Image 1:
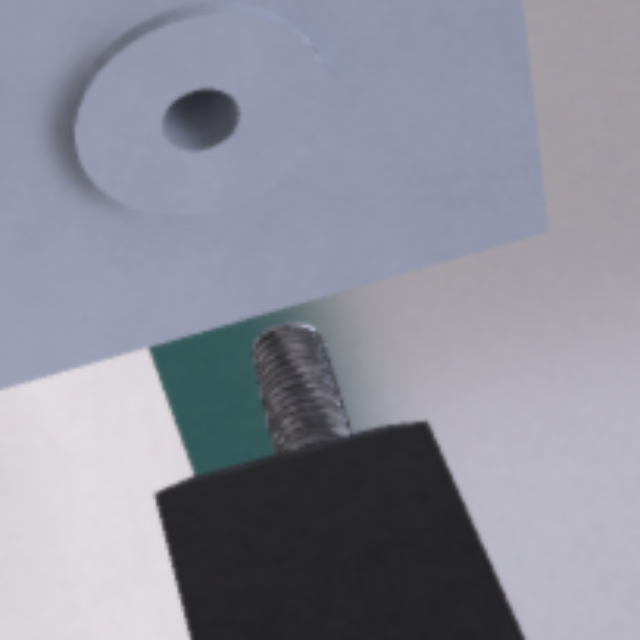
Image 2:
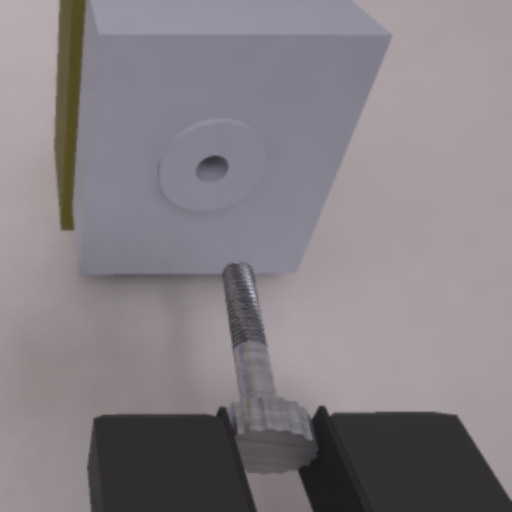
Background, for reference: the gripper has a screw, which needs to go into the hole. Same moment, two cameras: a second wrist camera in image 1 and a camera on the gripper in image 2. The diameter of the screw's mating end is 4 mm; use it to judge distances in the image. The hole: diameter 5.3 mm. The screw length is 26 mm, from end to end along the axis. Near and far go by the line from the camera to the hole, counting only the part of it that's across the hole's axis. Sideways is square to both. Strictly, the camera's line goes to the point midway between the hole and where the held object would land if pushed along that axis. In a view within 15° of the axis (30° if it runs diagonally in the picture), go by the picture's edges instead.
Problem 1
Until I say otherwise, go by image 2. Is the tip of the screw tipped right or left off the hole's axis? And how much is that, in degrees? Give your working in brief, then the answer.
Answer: Tip at x=236, y=270
20 mm back along its center line: x=259, y=403
If it were straight, that would be at x=287, y=397
The difference has a component of 28.4 px left
At about 9.66 px/mm, that's 28.4 / 9.66 = 2.9 mm
Its rear end leans asin(2.9 / 20) = 8° that way, so its tip points right
Answer: 8° right
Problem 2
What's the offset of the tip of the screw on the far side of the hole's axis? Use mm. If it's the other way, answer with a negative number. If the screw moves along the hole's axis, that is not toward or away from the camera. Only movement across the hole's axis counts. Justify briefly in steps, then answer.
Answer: Image 2: tip at x=236, y=270, hole at x=212, y=169
Image 1: tip at x=287, y=348, hole at x=200, y=120
Let g be the gap along the axis, d the offset away from image 2's camera, and s the offset to the right in image 2
s ≈ -2.2 mm
In image 2 it looks 13.6 mm out along the axis: 0.6 g + 0.8 d + 0.01 s = 13.6
In image 1 it looks 0.2 mm across the axis (right is positive): -0.9 d + 0.44 s = 0.2
Solving: g = 24.4 mm, d = -1.3 mm
Answer: -1.3
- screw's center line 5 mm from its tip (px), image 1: x=303, y=409
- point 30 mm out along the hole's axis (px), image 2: x=269, y=302
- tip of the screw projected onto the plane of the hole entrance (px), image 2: x=196, y=169
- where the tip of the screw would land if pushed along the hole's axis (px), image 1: x=192, y=92
